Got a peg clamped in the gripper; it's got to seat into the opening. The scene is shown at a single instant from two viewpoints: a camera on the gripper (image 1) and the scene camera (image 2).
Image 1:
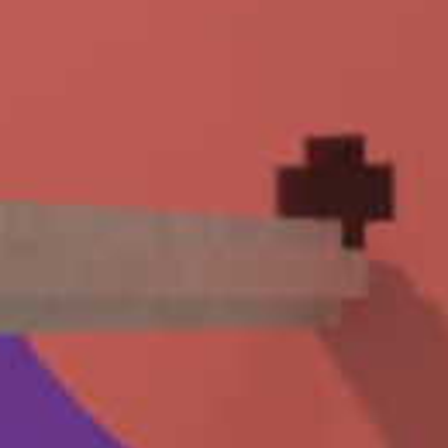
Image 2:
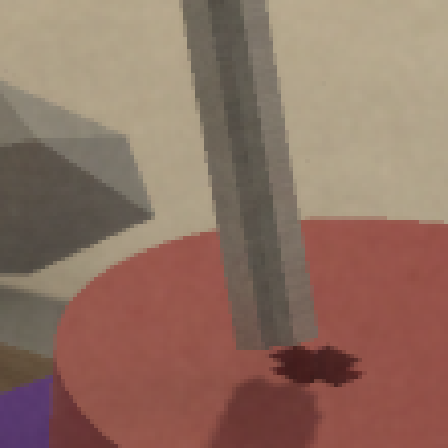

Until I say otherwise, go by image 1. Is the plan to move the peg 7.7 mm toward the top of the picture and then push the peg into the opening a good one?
No. Swing the peg's tail end 20° right, pivoting on its tip. Then make that move, and push it straight in.
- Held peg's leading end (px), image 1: (320, 274)
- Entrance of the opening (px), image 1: (335, 194)
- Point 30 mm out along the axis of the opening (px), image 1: (275, 183)
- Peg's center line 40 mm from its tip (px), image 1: (66, 269)
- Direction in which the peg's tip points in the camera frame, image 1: [0.66, -0.02, 0.76]
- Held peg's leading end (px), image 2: (277, 341)
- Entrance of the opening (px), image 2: (316, 364)
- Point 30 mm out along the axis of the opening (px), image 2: (340, 142)
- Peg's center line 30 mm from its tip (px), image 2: (239, 102)
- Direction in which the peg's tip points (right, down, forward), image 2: [0.15, 0.98, 0.09]
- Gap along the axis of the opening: 5.3 mm
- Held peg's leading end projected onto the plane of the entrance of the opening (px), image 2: (273, 379)
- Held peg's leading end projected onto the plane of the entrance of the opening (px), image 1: (329, 273)
